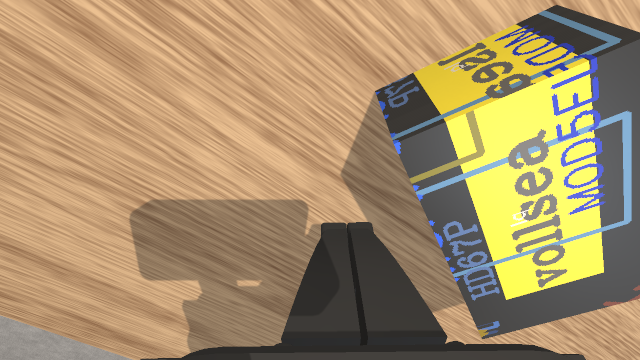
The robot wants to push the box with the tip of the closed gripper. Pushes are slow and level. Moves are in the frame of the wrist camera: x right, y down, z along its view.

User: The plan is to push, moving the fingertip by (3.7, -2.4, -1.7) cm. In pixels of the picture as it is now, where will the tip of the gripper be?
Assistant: (472, 162)

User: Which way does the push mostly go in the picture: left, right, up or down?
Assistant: right

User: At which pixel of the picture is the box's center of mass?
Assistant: (513, 198)

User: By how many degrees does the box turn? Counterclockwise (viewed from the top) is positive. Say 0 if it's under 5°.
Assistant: -30
